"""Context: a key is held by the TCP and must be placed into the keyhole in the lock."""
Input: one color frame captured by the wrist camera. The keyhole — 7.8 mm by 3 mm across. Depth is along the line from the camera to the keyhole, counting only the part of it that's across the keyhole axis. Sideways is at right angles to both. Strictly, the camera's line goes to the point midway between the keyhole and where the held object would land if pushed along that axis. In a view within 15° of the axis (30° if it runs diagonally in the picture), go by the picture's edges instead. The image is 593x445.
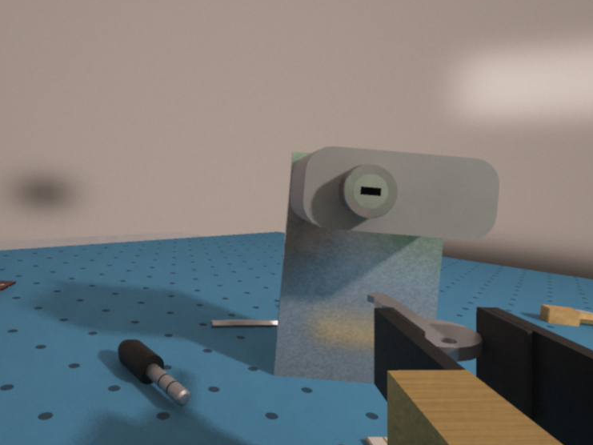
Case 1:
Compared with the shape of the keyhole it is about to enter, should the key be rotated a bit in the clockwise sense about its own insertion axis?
Yes

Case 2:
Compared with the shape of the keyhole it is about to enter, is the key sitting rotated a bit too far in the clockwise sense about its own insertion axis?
No

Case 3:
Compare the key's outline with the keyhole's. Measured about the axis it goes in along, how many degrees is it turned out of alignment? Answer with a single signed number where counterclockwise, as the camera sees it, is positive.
+5 degrees

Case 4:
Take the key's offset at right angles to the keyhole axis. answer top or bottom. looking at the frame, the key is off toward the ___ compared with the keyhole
bottom

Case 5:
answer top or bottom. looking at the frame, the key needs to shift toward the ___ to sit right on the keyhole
top

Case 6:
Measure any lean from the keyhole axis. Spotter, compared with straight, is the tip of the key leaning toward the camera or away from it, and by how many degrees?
Toward the camera, 4°

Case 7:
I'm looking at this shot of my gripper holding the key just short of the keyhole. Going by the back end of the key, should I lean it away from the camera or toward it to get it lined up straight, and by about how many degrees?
Toward the camera, 4°

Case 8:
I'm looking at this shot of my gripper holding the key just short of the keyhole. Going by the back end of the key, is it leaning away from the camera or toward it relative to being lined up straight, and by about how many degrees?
Away from the camera, 4°
